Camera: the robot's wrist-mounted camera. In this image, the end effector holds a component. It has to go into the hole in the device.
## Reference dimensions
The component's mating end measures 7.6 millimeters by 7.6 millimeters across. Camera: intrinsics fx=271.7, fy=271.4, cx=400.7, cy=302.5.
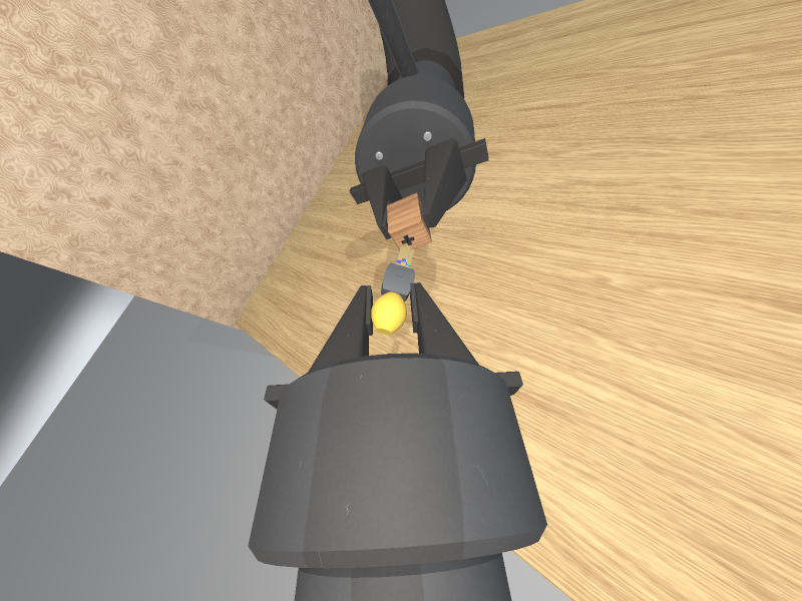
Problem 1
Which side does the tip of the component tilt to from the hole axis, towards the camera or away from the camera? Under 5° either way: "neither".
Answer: Towards
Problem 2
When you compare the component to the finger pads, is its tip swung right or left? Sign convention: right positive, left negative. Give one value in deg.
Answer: +16
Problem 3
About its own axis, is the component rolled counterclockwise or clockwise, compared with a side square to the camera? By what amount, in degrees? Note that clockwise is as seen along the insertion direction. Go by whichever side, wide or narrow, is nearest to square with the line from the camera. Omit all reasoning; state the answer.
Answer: 0°
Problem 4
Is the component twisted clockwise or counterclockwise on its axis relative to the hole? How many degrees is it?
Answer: 34° clockwise
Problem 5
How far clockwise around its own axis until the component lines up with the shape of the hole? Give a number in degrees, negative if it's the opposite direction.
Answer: -34
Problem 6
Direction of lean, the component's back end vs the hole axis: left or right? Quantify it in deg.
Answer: 17° left
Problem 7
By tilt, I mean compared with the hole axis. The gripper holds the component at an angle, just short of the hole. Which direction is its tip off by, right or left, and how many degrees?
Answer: Right, 17 degrees
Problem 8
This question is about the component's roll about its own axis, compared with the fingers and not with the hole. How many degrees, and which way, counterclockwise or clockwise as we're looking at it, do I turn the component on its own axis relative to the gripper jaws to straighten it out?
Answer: 10 degrees counterclockwise
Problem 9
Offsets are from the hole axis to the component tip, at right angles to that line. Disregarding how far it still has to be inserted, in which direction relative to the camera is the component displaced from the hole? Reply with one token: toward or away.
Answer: toward
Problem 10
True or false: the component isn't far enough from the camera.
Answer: True
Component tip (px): (407, 249)
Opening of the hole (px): (407, 240)
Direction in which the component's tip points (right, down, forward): [0.23, -0.86, 0.46]
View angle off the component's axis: 52°
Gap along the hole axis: 8.6 mm
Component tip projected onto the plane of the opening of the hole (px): (406, 238)
